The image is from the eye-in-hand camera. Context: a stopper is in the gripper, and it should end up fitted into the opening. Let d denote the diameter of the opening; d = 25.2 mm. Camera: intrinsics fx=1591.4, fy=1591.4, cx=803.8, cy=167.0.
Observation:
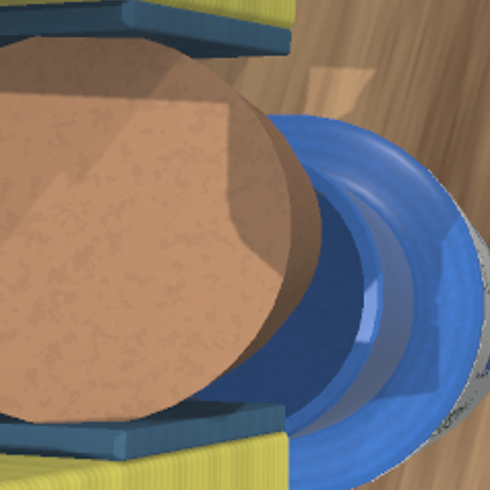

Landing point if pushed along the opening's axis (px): [219, 242]
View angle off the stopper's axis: 12 deg
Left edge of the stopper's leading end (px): [57, 232]

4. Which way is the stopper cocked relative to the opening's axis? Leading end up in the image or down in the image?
Up

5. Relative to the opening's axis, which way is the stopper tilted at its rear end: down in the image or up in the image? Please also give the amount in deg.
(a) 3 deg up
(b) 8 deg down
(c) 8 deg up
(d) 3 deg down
d
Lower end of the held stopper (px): [191, 233]
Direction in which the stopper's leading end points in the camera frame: [-0.15, 0.05, 0.99]
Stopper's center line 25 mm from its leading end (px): [106, 228]

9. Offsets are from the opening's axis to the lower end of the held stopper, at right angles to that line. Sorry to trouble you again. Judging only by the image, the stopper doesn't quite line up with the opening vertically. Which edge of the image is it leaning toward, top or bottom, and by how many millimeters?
Top, 5 mm

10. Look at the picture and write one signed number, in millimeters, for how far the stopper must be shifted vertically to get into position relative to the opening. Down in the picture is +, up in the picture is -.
+5 mm

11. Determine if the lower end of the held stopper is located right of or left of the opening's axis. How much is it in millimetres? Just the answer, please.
0 mm
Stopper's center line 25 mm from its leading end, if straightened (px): [105, 206]
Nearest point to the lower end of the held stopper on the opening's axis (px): [191, 290]
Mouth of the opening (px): [219, 294]
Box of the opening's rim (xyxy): [71, 156, 364, 436]

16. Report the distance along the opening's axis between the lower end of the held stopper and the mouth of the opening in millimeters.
Hard to tell from nearly end-on: roughly 8 to 24 mm. A look from the side would settle it.
